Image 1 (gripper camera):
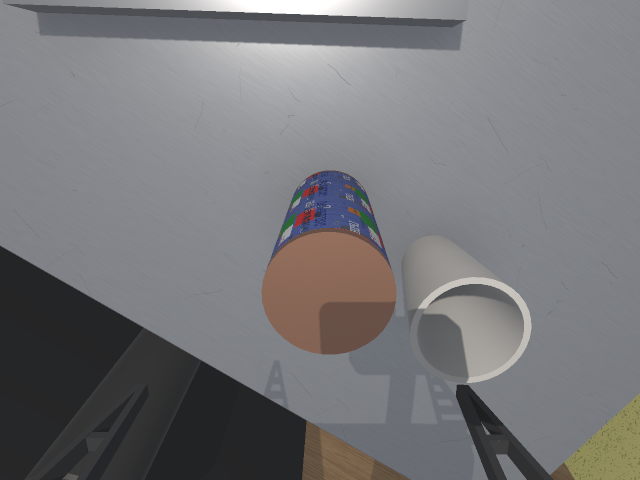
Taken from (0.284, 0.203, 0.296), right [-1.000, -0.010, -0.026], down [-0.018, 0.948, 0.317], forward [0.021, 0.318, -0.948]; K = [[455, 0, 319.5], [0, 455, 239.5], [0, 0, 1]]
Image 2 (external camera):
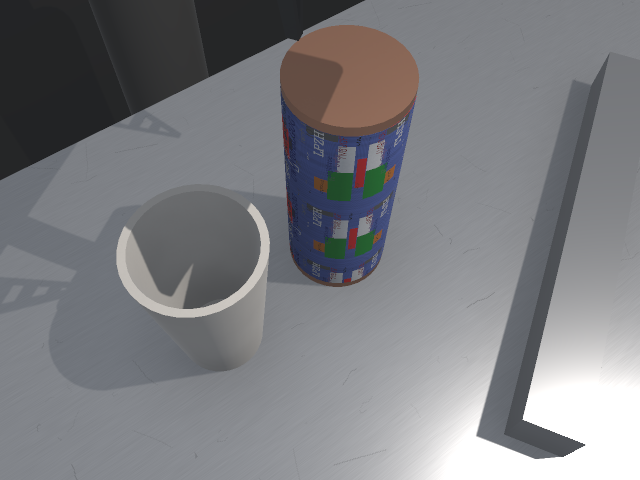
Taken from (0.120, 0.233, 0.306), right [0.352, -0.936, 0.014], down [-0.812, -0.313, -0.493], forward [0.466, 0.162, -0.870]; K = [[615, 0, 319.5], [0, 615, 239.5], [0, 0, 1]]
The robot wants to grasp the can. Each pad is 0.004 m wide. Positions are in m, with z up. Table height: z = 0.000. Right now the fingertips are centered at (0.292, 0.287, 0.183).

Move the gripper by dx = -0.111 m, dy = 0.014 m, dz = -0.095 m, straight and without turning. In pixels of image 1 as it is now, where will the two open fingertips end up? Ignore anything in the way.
(443, 299) and (629, 298)

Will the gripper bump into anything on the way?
Yes.

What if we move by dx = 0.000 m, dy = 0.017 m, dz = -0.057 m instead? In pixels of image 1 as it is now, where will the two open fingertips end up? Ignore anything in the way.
(203, 339) and (417, 339)

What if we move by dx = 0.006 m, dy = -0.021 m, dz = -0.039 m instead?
(165, 272) and (416, 271)

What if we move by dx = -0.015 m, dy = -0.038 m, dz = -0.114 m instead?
(254, 186) and (435, 184)

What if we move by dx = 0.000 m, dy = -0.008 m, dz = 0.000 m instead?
(145, 367) and (459, 368)

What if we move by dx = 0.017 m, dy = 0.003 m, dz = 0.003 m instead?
(89, 403) and (398, 404)

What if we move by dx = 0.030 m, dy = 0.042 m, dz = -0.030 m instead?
(113, 430) and (346, 431)

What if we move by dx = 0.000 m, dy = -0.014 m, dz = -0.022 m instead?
(168, 311) and (443, 310)
